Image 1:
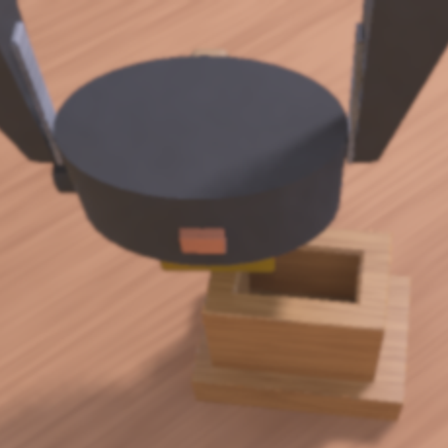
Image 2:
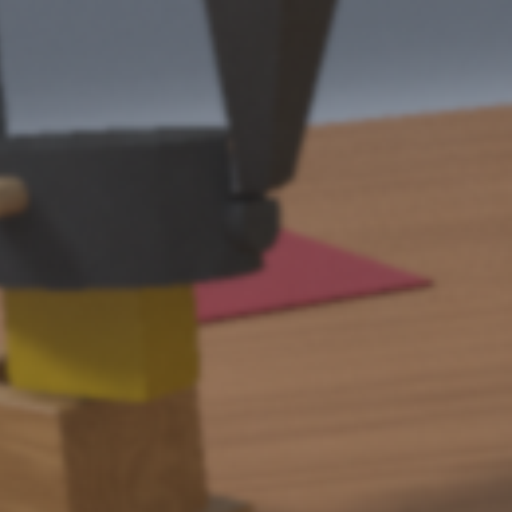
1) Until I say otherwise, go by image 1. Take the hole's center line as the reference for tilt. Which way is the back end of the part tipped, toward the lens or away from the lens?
Toward the lens

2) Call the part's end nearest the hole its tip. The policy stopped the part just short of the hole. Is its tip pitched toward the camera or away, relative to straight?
Its tip is pitched away from the camera.

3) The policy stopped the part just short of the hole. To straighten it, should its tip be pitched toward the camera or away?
Its tip should be pitched toward the camera.

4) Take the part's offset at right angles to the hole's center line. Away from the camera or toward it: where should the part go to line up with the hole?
Toward it

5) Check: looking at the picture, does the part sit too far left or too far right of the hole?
Too far left

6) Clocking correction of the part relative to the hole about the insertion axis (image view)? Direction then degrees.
CW 6.6 deg

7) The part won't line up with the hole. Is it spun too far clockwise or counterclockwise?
It's spun 6.6° too far counterclockwise.

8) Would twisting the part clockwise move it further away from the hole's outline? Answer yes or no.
No
